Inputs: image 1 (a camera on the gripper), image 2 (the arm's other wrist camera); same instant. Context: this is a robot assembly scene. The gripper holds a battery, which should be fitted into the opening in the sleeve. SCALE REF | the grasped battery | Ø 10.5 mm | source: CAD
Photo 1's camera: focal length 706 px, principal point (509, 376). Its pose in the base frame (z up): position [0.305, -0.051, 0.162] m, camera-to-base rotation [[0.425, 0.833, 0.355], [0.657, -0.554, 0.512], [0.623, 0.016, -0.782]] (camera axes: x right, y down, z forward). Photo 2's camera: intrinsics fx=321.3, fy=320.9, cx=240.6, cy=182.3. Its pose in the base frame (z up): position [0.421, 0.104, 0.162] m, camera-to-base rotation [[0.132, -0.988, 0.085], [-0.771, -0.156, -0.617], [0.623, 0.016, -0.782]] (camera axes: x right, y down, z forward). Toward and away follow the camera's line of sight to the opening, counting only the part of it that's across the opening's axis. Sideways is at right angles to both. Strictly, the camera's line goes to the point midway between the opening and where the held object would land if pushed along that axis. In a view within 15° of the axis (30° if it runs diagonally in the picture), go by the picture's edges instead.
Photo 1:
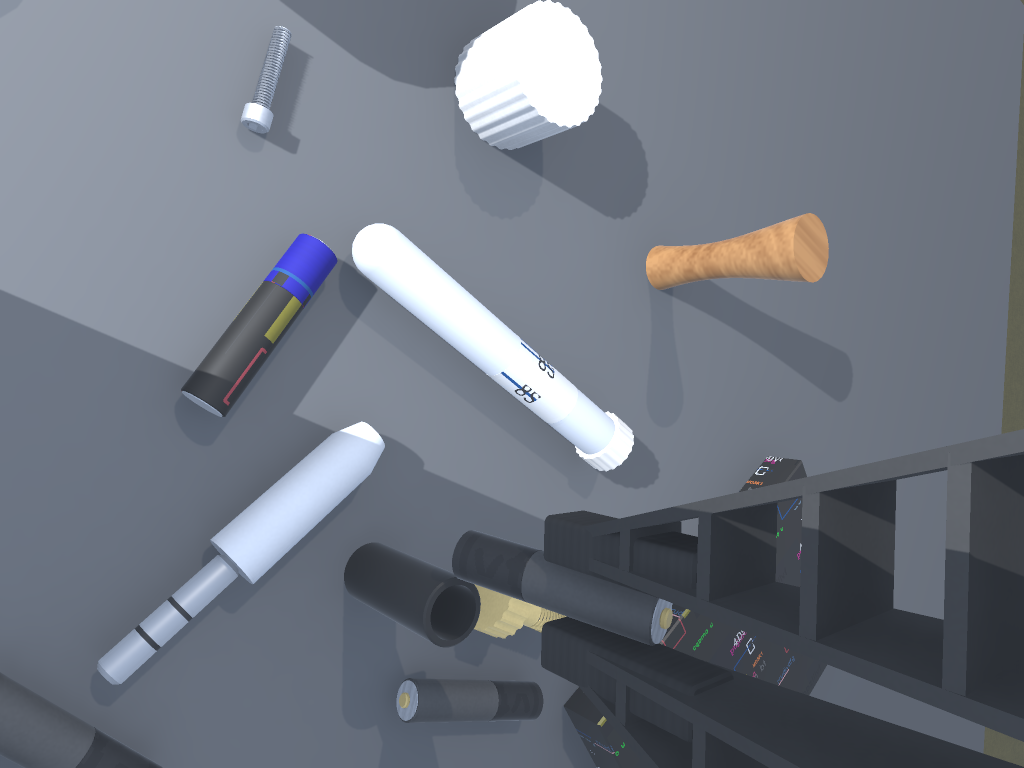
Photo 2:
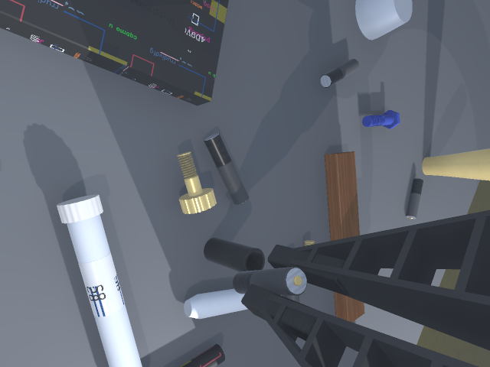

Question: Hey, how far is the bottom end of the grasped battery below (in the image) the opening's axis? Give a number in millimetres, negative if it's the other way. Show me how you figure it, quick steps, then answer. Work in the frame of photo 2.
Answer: Tip at (241, 282), opening at (254, 262)
Gap along the axis ≈ 1.7 mm
Pushed straight in, it lands at (239, 281)
Its miss has a component of 23.3 px toward the bottom of the picture
Scale that way ≈ 2.04 px/mm
Offset = 23.3 / 2.04 = 11.4 mm
Answer: 11.4

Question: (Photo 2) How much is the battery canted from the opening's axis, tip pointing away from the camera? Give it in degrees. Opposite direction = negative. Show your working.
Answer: Tip at (241, 282)
30 mm back along its center line: (275, 281)
If it were straight, that would be at (286, 301)
The difference has a component of 12.9 px nearer to the camera
At about 1.62 px/mm, that's 12.9 / 1.62 = 8.0 mm
Its rear end leans asin(8.0 / 30) = 15° that way, so its tip points further from the camera
Answer: 15

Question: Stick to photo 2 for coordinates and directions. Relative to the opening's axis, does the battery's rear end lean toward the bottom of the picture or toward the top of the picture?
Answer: Up

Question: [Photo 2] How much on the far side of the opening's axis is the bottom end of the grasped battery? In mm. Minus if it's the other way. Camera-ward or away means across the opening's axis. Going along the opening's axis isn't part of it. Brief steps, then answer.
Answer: Photo 2: tip at (241, 282), opening at (254, 262)
Photo 1: tip at (465, 554), opening at (453, 612)
Let g be the gap along the axis, d the offset away from photo 2's camera, and s the offset downward in photo 2
s ≈ 11.4 mm
In photo 2 it looks -3.3 mm out along the axis: 0.69 g + 0.73 d - 0.04 s = -3.3
In photo 1 it looks -2.9 mm out along the axis: 0.62 g - 0.5 d - 0.6 s = -2.9
Solving: g = 1.8 mm, d = -5.6 mm
Answer: -5.6
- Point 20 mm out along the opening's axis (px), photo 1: (512, 641)
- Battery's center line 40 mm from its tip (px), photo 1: (641, 610)
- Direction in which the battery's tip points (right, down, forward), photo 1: [-0.83, -0.12, 0.54]
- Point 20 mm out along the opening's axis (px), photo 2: (283, 271)
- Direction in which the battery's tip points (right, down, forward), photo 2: [-0.47, 0.28, 0.84]
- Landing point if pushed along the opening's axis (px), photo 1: (461, 552)

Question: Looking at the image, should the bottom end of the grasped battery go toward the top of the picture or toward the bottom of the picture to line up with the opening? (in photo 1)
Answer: Down
